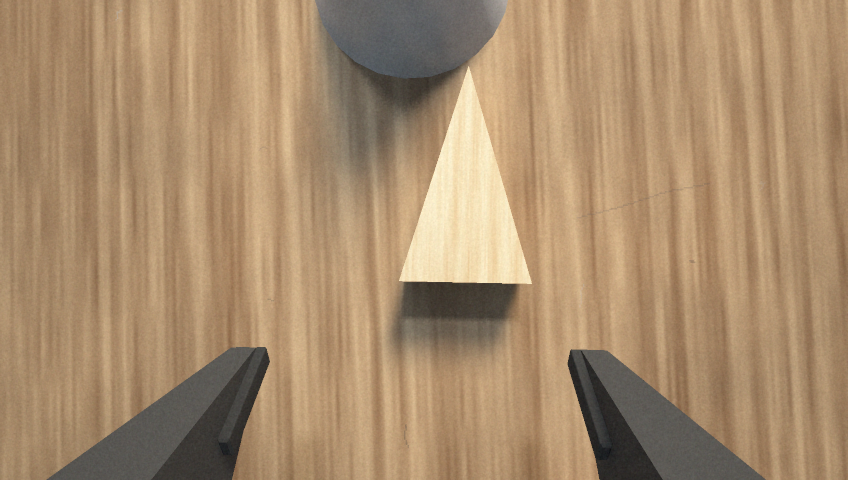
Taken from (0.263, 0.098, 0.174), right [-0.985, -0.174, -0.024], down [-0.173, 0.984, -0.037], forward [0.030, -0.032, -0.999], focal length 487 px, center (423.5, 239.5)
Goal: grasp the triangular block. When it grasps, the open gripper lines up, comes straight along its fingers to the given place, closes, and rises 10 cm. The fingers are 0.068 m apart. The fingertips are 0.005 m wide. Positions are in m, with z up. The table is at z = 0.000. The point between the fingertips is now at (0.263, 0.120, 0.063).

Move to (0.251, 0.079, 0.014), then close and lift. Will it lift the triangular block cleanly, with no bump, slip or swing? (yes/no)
yes

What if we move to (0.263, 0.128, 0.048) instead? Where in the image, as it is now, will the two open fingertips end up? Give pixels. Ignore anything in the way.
(281, 375) and (547, 377)

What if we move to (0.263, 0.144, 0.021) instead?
(300, 404) and (518, 406)

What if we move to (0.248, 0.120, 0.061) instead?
(333, 363) and (631, 366)

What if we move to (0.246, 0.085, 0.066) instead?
(368, 213) and (675, 213)

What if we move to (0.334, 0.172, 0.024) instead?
(56, 454) and (274, 456)

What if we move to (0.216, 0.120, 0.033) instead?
(463, 362) and (703, 364)

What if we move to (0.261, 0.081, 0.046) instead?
(323, 196) and (581, 196)

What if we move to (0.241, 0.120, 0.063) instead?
(363, 370) and (666, 373)
